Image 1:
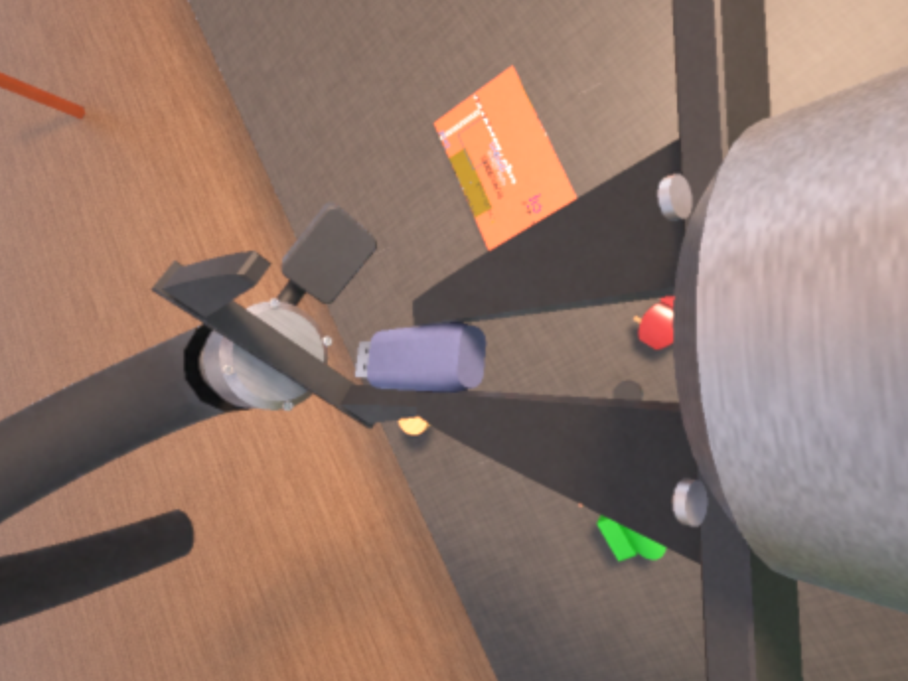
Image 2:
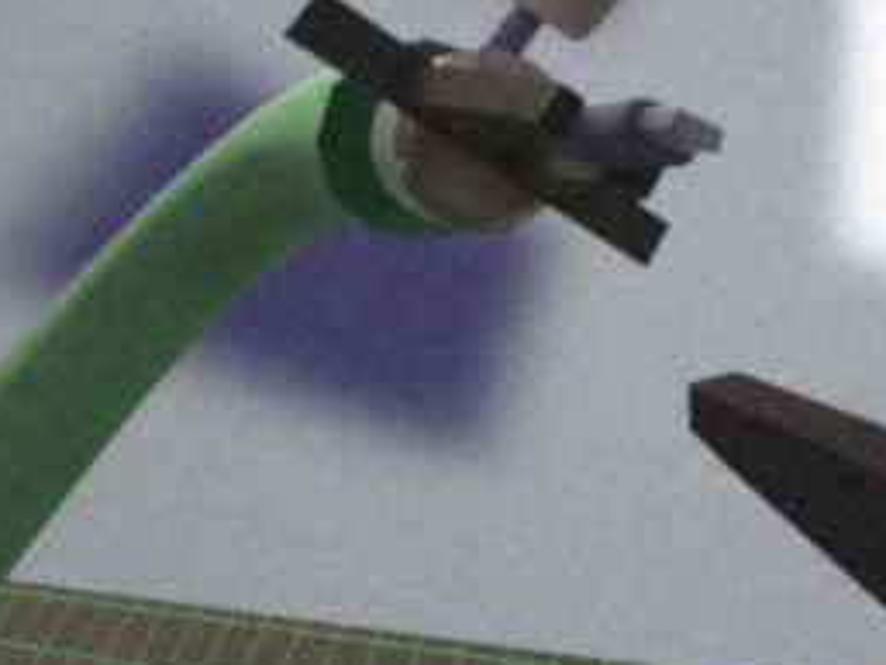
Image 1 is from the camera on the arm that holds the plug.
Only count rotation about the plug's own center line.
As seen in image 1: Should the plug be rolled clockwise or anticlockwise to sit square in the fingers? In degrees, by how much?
10 deg anticlockwise
